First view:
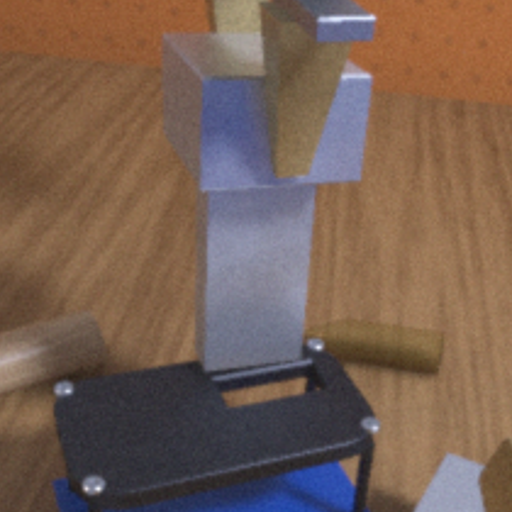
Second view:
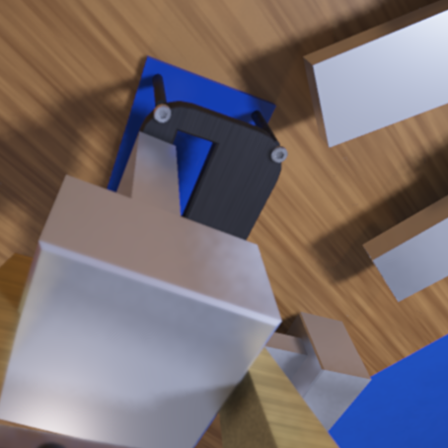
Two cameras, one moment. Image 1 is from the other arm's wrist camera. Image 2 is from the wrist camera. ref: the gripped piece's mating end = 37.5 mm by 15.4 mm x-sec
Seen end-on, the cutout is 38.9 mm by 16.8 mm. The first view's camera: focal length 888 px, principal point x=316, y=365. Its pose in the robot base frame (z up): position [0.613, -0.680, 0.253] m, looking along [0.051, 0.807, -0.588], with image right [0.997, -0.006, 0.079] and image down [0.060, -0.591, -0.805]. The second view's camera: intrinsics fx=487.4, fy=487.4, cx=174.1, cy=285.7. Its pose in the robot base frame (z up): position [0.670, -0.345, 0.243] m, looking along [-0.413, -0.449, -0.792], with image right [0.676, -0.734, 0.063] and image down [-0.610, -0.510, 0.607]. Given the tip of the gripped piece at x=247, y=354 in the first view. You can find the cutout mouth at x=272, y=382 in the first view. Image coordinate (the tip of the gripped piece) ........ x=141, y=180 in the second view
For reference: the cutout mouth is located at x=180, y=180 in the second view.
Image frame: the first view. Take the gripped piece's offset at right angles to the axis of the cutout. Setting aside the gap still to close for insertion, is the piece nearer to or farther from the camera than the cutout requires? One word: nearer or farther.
farther
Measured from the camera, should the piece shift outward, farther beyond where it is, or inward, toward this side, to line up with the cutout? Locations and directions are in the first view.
Inward
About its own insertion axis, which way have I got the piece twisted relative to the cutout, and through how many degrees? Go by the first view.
Clockwise, through 3 degrees.
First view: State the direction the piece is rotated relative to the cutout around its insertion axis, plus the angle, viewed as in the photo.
clockwise, 3°
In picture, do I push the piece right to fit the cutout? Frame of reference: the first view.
Yes
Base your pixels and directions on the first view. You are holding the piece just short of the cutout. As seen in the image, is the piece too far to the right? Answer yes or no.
No
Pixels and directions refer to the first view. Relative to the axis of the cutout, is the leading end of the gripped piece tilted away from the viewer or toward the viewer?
toward
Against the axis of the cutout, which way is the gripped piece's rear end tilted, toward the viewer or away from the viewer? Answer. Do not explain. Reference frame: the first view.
away
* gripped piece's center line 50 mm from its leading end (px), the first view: x=253, y=234
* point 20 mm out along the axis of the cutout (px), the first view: x=274, y=338
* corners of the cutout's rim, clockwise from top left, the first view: x=215, y=378, x=311, y=361, x=328, y=386, x=229, y=405
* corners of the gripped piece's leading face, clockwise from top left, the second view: x=139, y=131, x=175, y=146, x=142, y=223, x=109, y=211
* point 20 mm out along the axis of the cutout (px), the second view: x=184, y=203
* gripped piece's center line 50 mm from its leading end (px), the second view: x=135, y=239
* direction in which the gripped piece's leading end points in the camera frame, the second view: [-0.02, -0.57, 0.82]
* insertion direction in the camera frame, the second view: [-0.06, -0.61, 0.79]
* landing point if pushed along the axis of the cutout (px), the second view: x=141, y=177
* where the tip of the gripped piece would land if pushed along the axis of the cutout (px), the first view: x=247, y=359
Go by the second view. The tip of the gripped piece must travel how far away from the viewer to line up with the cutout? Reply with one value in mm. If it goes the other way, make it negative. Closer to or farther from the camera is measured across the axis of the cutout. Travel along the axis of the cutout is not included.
3.0
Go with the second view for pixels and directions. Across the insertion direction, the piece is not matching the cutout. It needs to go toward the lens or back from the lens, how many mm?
Back from the lens, 3.0 mm.
